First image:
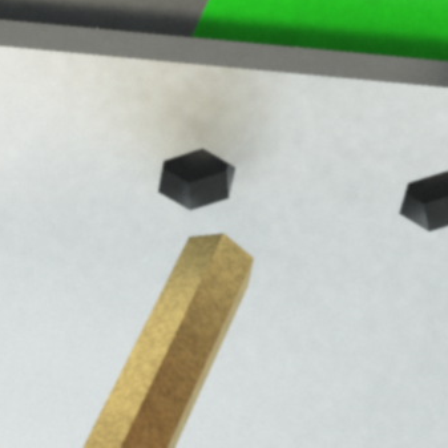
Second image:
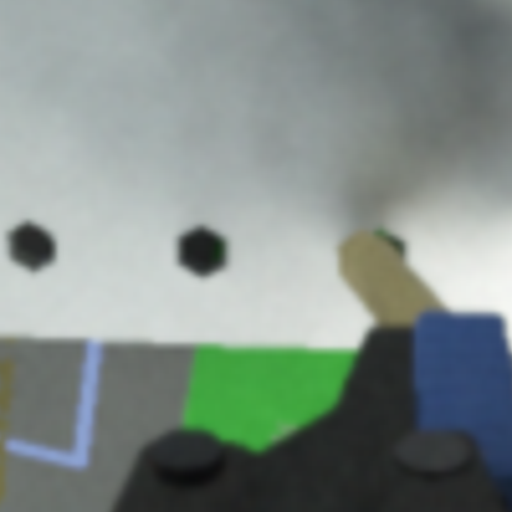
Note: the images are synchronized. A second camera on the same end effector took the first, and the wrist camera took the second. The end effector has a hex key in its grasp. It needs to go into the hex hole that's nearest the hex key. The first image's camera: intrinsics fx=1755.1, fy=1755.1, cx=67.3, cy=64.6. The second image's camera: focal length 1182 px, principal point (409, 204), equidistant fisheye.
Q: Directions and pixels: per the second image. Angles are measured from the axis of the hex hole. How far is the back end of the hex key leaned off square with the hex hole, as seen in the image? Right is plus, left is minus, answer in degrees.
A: 21°

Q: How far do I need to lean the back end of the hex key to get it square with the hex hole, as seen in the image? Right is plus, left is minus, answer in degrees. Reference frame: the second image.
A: -21°

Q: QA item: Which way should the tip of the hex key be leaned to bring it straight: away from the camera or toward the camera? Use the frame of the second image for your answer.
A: The tip should be leaned 3° toward the camera.

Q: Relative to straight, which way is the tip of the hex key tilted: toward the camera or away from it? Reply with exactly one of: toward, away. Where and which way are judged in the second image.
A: away

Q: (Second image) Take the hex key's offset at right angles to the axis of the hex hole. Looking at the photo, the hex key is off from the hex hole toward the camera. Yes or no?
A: Yes

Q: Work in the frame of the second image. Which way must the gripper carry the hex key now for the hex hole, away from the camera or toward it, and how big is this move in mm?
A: Away from the camera, 3.0 mm.
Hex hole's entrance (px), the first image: (196, 179)
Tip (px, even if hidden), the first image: (220, 258)
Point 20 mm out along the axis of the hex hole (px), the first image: (206, 346)
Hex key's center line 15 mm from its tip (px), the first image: (163, 378)
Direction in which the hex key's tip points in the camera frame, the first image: [0.37, -0.56, 0.74]
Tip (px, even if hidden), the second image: (360, 254)
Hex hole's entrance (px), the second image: (381, 256)
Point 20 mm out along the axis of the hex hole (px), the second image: (376, 336)
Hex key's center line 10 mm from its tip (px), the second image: (389, 289)
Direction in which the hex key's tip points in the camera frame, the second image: [-0.35, -0.33, 0.87]
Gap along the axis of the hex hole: 6.4 mm
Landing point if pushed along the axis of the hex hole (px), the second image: (362, 232)
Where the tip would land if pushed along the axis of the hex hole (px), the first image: (216, 208)
